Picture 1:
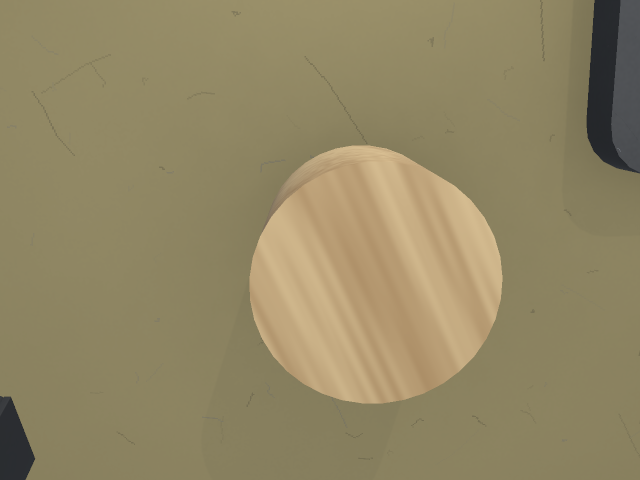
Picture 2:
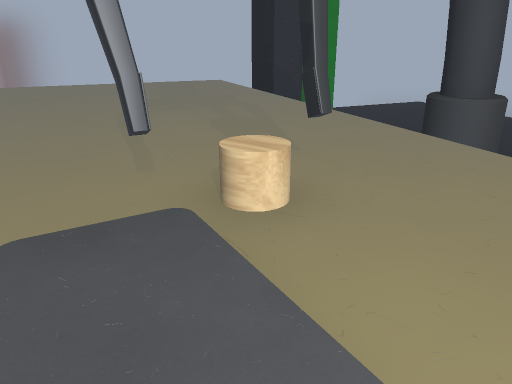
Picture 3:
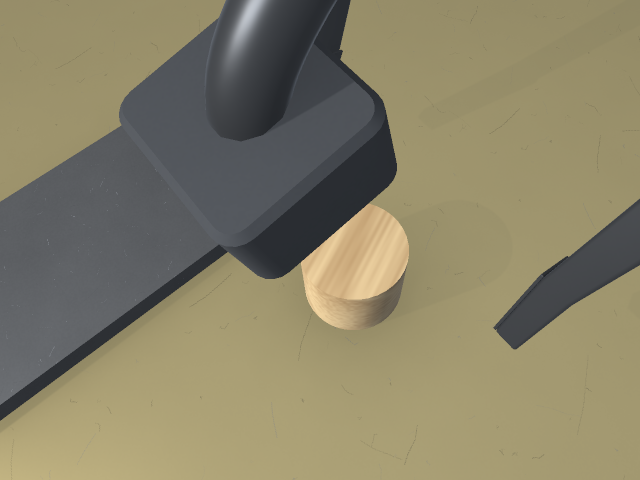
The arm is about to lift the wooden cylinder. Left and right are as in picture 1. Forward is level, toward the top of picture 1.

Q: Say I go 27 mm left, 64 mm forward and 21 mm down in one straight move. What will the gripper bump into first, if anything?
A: Nothing
